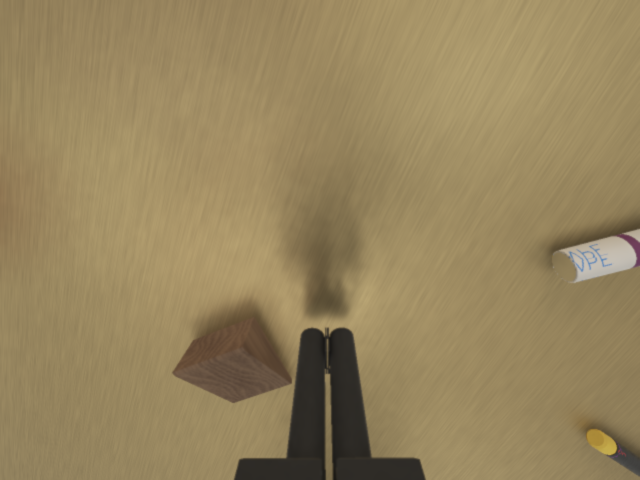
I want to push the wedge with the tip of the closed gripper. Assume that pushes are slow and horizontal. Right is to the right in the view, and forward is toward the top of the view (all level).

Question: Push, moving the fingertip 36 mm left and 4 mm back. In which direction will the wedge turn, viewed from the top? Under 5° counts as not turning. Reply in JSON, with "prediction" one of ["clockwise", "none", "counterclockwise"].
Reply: {"prediction": "counterclockwise"}

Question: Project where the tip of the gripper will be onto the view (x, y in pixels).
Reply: [247, 344]

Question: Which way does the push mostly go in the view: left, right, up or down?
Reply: left

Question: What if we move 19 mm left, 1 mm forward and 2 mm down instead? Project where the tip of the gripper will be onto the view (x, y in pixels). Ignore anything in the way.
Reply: [285, 333]

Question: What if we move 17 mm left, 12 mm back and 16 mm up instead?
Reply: [286, 386]

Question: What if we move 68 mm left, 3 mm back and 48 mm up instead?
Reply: [101, 450]

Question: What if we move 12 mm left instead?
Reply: [301, 338]
